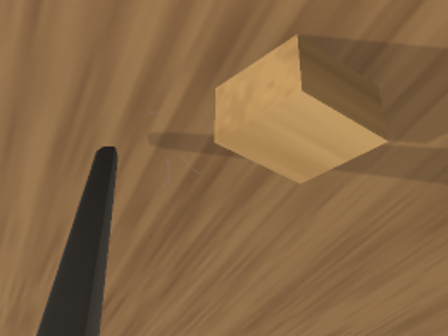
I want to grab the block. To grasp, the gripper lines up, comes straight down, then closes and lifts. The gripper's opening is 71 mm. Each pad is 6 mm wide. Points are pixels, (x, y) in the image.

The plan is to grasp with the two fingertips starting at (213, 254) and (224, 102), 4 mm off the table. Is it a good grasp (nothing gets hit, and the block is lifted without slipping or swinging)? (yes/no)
no
